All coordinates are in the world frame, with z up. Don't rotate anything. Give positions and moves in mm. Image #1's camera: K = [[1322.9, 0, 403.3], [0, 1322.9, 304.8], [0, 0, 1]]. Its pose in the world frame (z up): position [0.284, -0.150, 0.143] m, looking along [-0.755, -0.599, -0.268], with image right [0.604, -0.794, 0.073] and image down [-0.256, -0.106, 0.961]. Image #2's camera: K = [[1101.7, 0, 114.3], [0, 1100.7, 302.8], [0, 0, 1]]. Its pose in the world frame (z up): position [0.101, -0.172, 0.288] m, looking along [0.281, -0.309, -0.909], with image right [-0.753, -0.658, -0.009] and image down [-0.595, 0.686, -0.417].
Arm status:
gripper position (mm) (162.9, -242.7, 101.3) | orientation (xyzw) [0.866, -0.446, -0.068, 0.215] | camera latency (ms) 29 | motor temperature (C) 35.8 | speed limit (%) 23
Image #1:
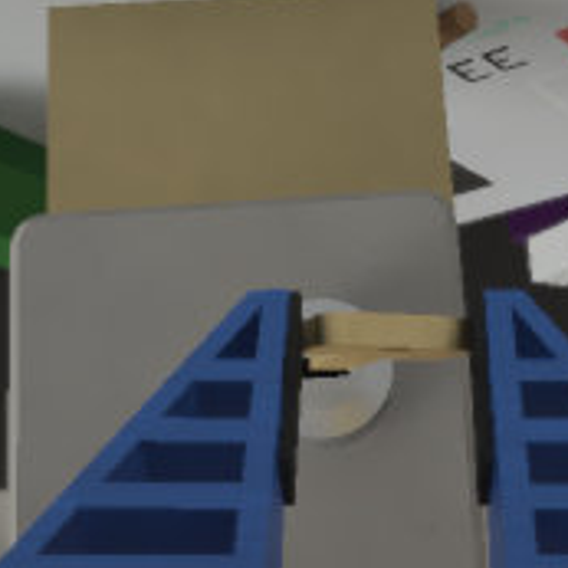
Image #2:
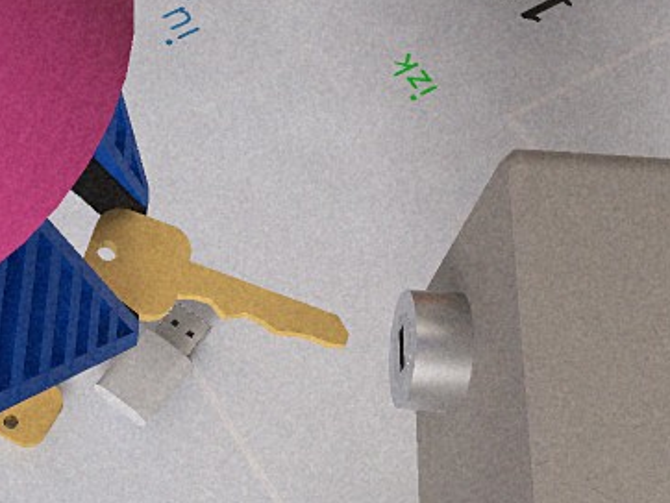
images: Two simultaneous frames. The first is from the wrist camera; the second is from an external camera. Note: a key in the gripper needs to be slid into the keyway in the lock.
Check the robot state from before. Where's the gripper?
(162.9, -242.7, 101.3)
